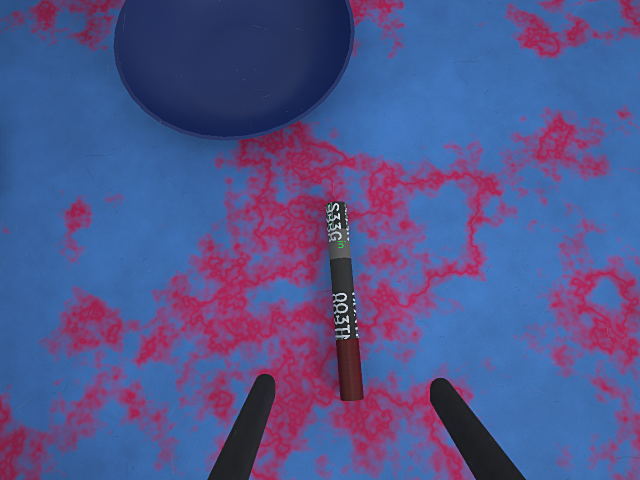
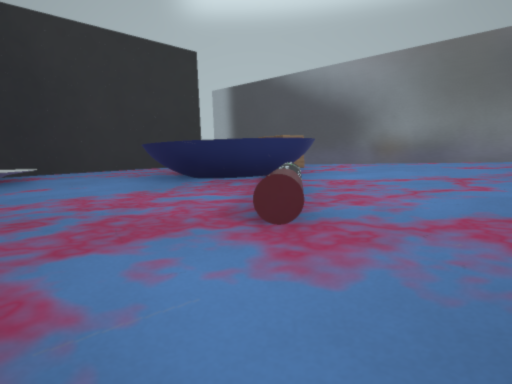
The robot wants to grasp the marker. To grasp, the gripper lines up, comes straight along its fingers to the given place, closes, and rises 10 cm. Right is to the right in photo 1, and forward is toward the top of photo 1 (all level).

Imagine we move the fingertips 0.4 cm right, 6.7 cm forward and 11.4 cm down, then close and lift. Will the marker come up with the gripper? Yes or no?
No

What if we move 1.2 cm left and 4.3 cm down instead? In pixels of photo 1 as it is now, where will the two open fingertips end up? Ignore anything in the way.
[263, 374] and [381, 377]
